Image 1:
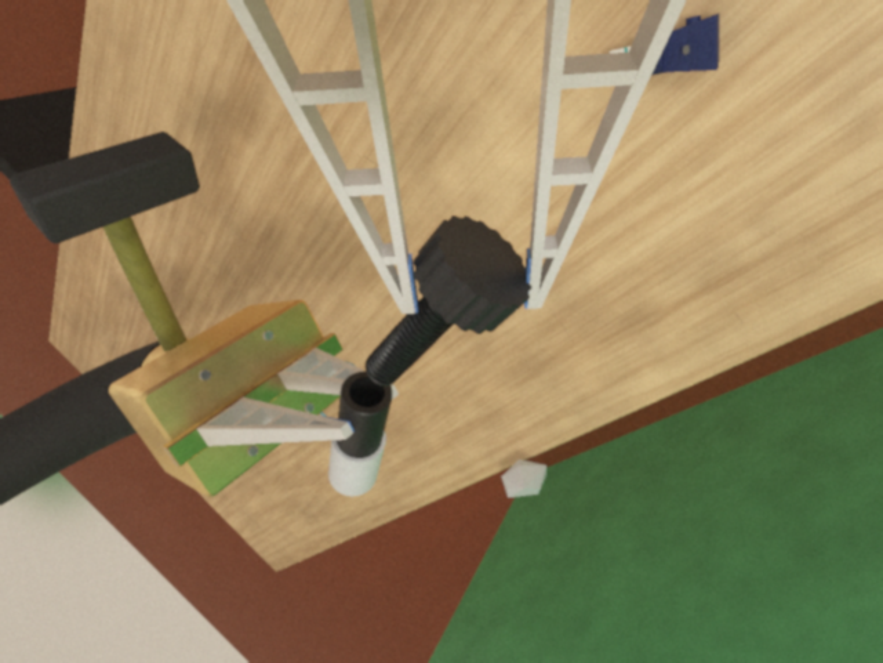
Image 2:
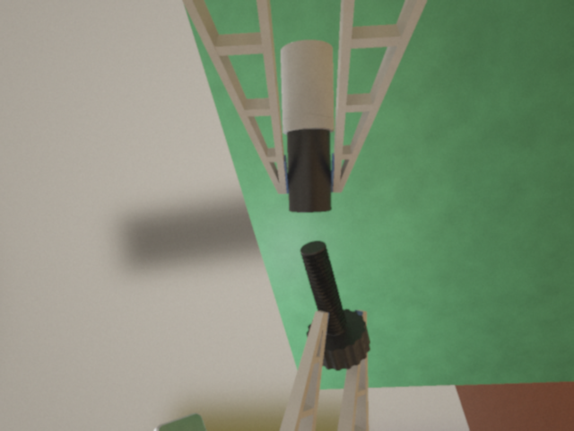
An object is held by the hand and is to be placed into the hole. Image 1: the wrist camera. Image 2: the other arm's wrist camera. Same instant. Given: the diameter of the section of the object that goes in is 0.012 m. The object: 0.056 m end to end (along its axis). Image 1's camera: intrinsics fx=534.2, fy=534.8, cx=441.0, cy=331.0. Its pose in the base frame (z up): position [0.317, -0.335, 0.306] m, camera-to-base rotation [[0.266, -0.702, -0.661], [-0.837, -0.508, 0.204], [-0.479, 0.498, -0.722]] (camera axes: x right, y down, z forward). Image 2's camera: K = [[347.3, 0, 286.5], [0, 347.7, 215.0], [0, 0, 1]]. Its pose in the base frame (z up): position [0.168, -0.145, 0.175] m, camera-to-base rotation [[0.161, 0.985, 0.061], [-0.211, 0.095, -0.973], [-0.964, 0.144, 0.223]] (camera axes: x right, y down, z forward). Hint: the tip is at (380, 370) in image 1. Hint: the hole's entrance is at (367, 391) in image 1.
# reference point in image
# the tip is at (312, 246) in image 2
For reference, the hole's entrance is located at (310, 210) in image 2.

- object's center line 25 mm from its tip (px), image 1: (421, 327)
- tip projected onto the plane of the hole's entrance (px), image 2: (311, 210)
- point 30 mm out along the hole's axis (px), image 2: (311, 281)
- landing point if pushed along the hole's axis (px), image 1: (375, 396)
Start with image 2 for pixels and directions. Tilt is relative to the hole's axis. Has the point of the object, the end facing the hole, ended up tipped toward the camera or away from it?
Toward the camera
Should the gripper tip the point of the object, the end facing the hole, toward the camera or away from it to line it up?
Away from it
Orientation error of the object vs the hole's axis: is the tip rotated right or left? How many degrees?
13.0 deg left
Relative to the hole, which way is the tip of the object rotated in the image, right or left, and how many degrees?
Left, 13.0 degrees
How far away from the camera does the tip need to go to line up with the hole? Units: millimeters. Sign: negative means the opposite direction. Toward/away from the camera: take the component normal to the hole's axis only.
-3.4
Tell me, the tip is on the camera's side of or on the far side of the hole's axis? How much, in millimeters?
3.4 mm to the far side
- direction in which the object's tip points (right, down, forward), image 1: [-0.54, 0.53, 0.65]
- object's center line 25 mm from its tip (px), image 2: (326, 294)
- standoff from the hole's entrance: 15.7 mm
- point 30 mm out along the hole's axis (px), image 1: (376, 337)
